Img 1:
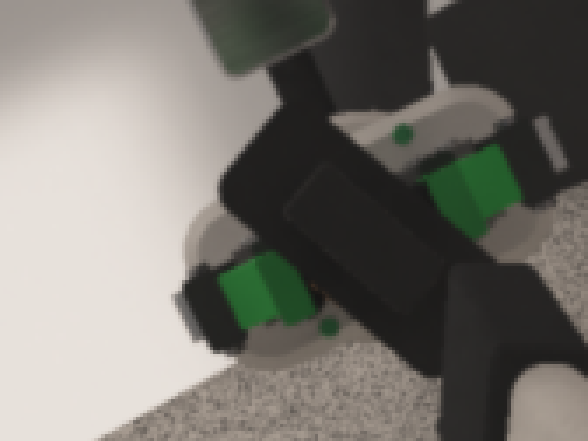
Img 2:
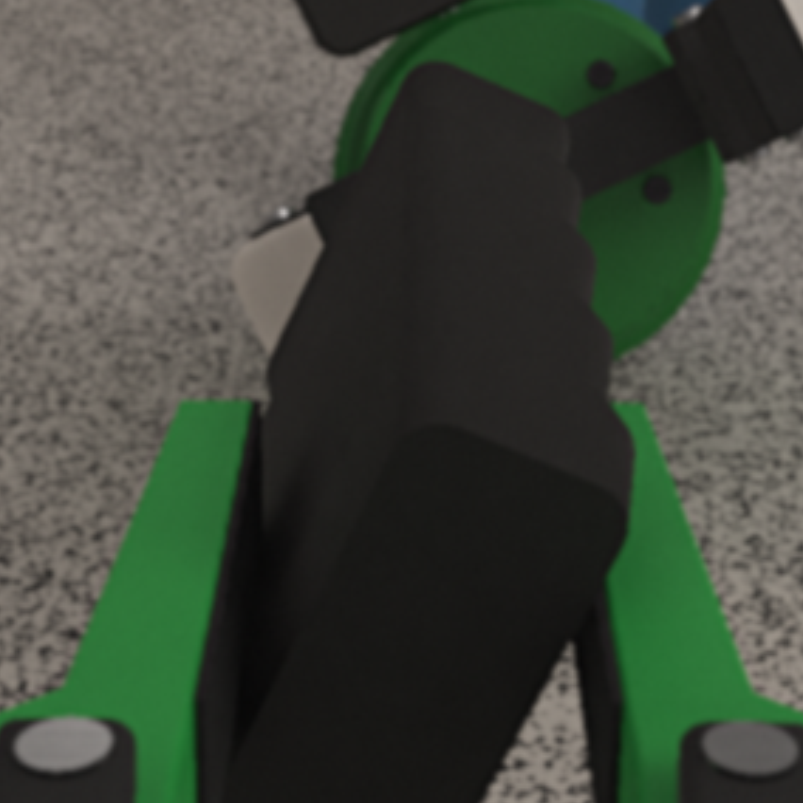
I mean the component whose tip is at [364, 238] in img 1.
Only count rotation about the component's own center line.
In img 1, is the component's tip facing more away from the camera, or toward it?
Toward
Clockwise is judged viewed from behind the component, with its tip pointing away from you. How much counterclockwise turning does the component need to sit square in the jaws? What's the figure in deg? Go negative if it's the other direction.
+24.1
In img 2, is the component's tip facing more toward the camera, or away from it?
Away
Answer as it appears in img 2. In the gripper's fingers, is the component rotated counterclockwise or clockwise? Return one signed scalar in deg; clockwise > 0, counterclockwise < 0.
+24.1
